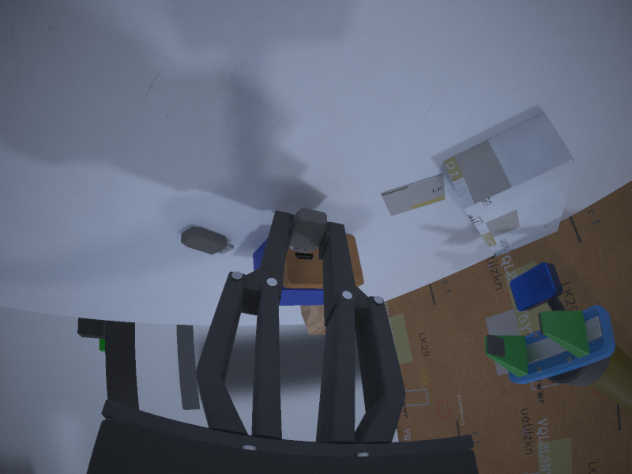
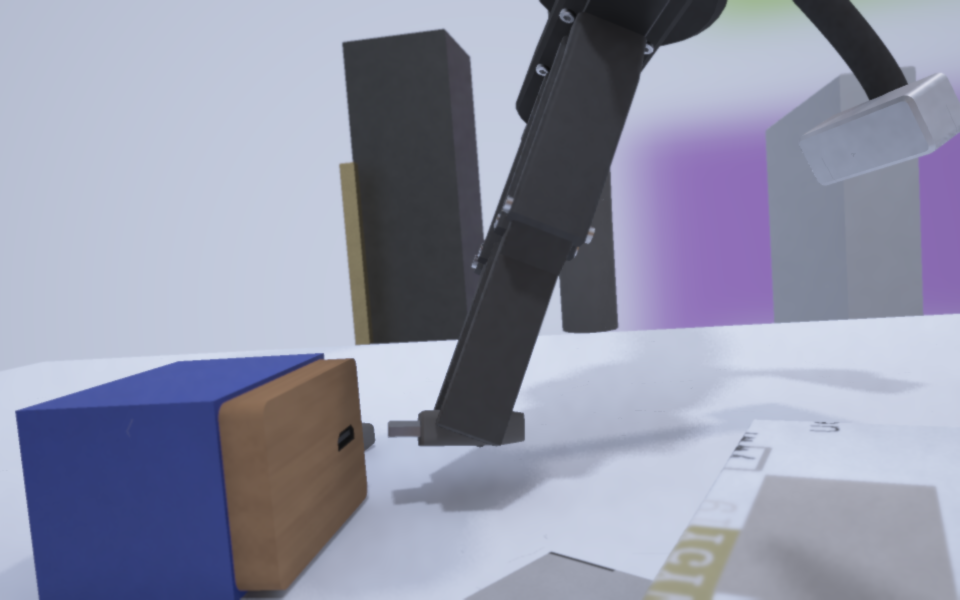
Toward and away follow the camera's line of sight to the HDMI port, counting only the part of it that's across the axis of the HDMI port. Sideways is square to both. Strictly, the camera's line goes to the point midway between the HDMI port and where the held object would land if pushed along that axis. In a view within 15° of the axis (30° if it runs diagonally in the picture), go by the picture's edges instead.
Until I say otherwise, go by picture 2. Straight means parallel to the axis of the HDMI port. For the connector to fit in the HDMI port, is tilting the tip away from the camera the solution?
Yes
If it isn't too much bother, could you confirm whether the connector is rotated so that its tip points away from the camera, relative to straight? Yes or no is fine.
No
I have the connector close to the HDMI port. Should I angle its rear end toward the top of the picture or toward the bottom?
Top
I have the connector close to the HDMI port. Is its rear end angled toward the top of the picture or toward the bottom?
Bottom
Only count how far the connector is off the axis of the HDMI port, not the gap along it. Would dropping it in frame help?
Yes
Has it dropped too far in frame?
No
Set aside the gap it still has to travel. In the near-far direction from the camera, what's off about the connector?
It's too far from the camera.
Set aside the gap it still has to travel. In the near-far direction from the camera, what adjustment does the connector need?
Move it nearer the camera.
